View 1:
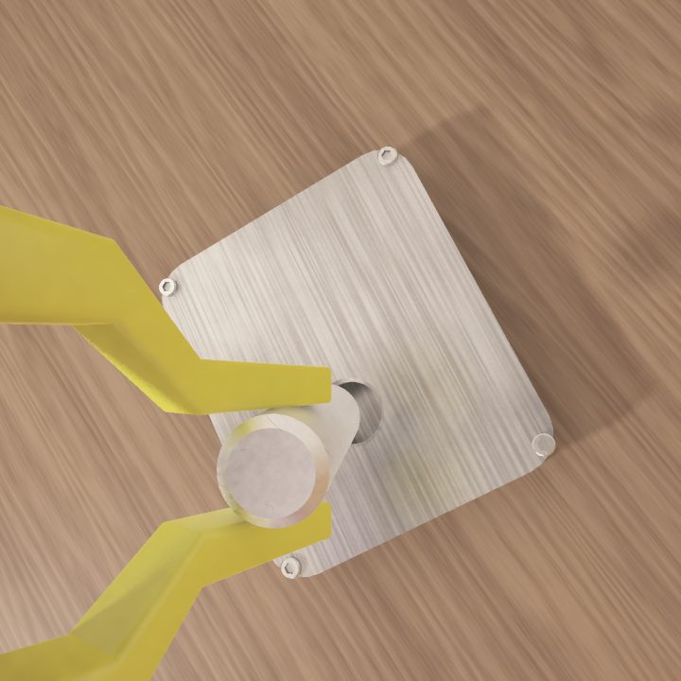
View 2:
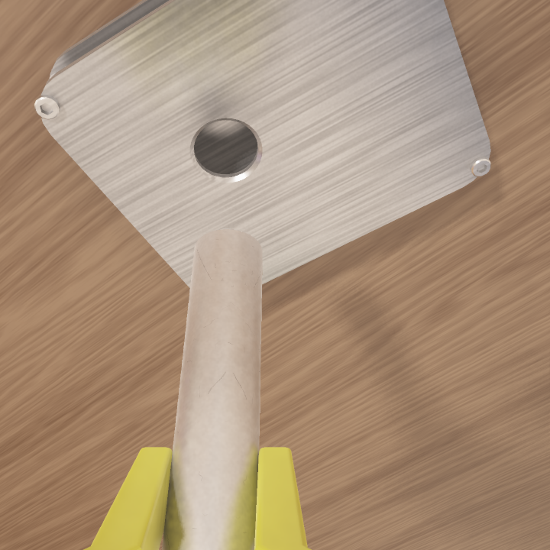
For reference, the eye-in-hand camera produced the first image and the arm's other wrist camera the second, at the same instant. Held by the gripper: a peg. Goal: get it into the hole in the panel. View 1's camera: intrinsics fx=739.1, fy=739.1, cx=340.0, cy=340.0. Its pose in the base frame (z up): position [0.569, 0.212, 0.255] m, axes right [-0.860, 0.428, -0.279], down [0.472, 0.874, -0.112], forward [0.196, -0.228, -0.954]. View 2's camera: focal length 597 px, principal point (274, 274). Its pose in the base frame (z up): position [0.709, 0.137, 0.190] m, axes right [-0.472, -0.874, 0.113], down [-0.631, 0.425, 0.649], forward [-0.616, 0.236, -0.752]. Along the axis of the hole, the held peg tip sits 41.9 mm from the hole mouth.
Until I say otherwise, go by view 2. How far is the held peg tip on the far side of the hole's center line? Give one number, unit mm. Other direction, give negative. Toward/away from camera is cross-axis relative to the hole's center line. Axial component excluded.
+5.1
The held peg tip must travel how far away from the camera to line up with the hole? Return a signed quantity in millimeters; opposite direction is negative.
-5.1
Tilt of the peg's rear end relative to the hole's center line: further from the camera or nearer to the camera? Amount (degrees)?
further, 11°
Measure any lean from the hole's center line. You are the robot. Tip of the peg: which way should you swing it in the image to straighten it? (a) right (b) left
b
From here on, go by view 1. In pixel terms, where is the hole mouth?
(350, 412)
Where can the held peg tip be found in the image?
(326, 416)
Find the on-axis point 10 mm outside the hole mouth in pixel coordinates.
(341, 412)
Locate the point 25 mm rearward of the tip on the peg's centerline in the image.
(316, 427)
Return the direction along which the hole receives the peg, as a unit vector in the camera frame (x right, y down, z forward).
[0.28, 0.11, 0.95]
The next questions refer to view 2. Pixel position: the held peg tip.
(228, 246)
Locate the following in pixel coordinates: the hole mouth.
(226, 151)
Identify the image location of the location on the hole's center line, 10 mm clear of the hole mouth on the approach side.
(228, 168)
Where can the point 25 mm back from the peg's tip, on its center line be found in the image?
(224, 324)
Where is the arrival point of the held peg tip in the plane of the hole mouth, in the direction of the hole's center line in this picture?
(221, 166)
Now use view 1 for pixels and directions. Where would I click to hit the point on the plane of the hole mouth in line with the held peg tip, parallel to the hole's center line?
(365, 418)
